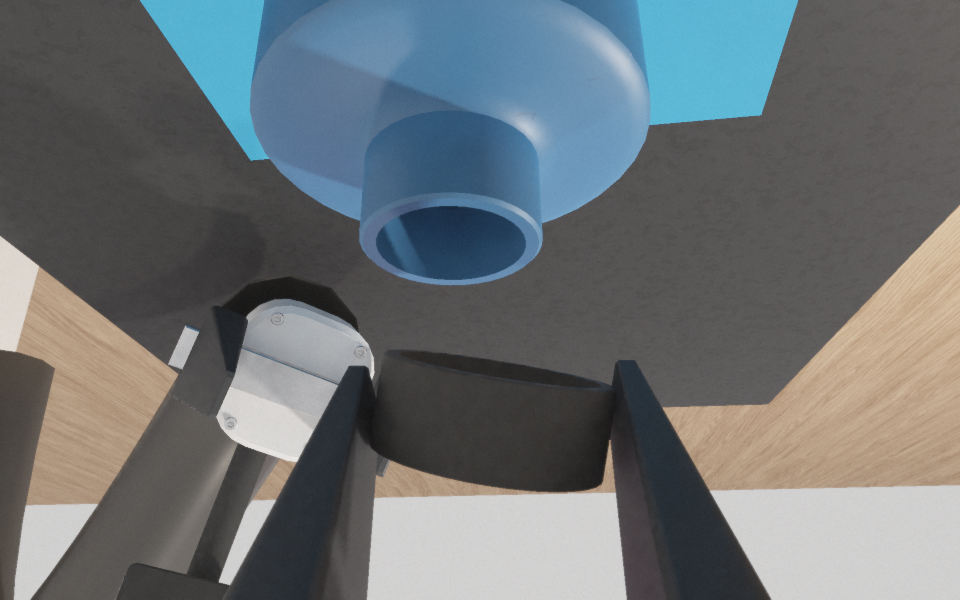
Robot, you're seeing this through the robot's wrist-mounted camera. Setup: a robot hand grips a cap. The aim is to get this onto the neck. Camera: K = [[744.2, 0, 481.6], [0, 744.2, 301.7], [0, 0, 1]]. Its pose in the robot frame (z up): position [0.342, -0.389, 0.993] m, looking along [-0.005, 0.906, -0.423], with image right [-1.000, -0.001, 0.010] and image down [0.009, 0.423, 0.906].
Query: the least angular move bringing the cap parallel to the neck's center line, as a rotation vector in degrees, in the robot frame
[24, -10, 0]
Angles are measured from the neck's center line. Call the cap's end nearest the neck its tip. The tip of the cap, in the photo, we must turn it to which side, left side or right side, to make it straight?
left
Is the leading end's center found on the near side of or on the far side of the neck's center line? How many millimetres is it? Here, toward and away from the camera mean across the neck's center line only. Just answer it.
0.4 mm to the near side
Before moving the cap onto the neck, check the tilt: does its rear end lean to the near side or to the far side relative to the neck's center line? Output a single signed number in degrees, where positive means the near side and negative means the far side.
-25
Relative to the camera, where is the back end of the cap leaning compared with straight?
Away from the camera
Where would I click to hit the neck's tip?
x=451, y=246
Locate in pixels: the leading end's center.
x=500, y=368
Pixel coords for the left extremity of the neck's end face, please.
x=363, y=246
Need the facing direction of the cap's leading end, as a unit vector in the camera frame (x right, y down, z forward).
[0.16, -0.99, 0.01]
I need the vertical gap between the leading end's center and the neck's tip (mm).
21.7
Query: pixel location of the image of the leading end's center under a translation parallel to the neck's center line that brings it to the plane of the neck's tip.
x=497, y=244
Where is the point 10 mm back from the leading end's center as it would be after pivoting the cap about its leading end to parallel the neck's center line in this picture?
x=501, y=432
